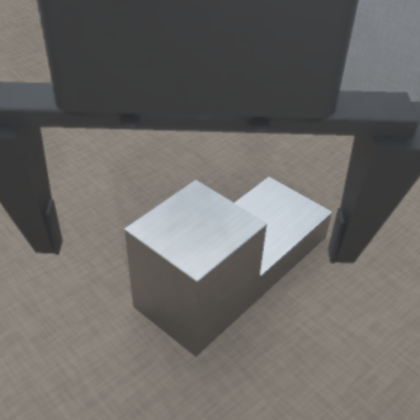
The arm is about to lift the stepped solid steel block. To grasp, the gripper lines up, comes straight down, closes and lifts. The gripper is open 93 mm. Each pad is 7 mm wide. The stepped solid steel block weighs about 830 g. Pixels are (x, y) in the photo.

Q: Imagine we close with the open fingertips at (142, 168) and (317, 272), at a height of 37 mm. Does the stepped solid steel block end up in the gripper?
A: Yes
